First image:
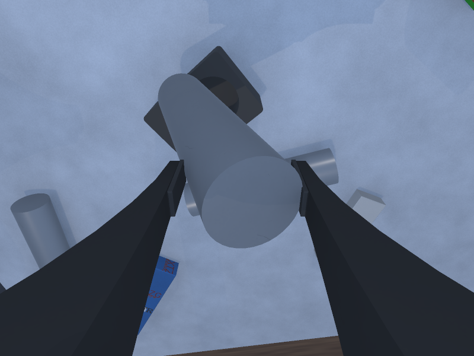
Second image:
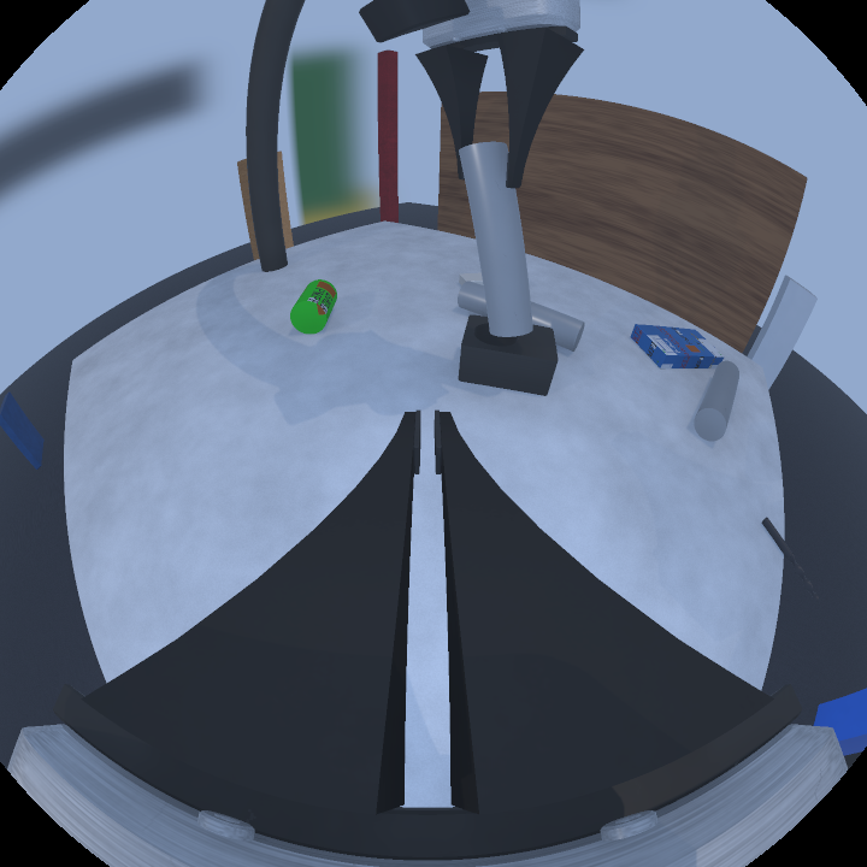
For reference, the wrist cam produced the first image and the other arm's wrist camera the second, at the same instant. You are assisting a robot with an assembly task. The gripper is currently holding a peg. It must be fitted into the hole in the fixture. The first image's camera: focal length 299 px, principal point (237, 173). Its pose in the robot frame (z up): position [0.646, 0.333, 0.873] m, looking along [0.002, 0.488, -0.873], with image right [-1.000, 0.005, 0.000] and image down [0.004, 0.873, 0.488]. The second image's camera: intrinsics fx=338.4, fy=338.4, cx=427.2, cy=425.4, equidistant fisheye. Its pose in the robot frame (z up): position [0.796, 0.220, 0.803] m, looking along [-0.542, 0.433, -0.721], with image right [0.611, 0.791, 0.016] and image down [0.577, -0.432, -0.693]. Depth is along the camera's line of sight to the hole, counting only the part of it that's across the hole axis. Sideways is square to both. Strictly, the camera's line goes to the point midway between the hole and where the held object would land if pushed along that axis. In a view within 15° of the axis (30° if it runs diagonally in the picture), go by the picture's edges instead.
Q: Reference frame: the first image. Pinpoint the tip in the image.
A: (182, 98)
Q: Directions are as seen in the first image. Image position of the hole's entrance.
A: (213, 102)
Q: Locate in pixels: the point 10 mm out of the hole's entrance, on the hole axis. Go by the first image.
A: (212, 106)
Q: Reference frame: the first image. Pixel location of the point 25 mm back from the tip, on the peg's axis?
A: (190, 109)
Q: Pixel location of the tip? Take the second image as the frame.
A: (511, 329)
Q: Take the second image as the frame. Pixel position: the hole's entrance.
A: (496, 333)
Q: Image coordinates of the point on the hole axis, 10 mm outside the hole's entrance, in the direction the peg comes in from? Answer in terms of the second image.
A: (497, 321)
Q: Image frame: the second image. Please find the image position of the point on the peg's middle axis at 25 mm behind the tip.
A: (507, 292)
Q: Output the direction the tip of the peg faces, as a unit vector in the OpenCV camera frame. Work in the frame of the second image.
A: [0.19, 0.83, 0.52]
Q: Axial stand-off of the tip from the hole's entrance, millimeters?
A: 14 mm
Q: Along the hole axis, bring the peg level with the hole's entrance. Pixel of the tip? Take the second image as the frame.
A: (508, 347)
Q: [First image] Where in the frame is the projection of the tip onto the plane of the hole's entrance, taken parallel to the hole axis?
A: (186, 92)
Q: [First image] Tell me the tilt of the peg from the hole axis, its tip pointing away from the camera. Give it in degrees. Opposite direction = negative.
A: 9
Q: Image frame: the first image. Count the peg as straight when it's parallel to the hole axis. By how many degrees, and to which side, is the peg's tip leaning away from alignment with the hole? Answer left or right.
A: 16 degrees, left
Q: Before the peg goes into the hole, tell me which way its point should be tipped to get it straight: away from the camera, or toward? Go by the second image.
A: Away
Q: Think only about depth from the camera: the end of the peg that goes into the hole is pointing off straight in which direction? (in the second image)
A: Toward the camera
